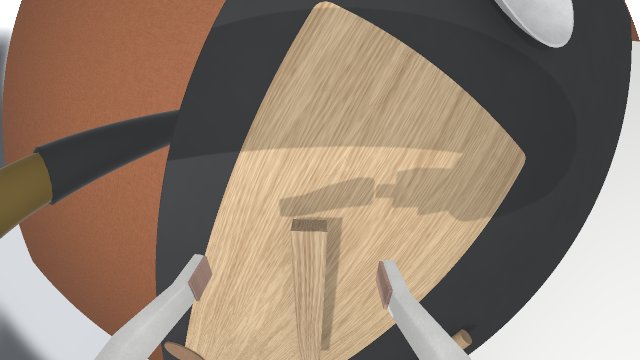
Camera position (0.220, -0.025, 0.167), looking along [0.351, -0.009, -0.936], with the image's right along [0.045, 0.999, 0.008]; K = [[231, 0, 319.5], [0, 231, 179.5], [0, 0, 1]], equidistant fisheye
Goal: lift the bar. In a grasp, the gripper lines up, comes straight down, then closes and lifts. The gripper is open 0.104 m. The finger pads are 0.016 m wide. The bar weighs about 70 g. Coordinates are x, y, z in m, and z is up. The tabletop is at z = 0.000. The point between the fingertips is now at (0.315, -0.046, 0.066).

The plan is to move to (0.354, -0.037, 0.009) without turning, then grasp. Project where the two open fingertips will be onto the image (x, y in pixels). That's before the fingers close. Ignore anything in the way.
(253, 257) and (369, 258)

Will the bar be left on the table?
No
